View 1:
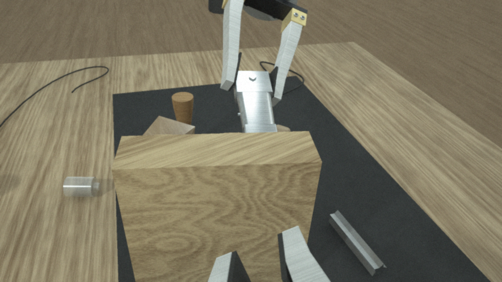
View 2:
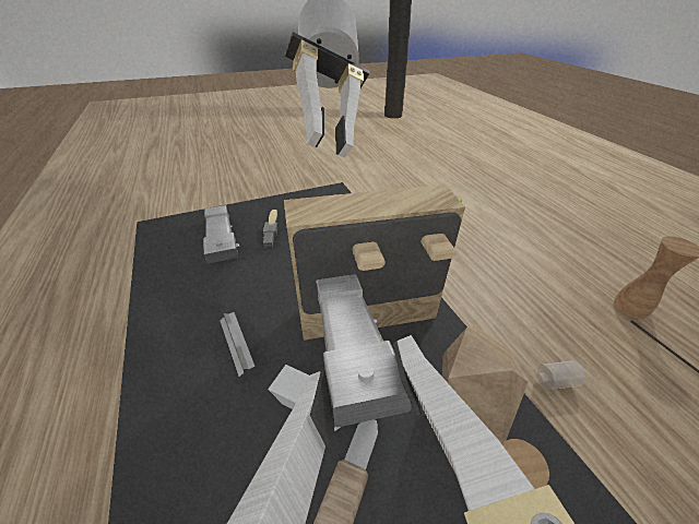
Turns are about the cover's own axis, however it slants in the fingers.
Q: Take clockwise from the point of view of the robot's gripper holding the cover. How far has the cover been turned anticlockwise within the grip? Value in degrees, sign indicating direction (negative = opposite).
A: -20.5

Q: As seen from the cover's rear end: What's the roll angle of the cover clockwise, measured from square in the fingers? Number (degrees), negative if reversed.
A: +20.5
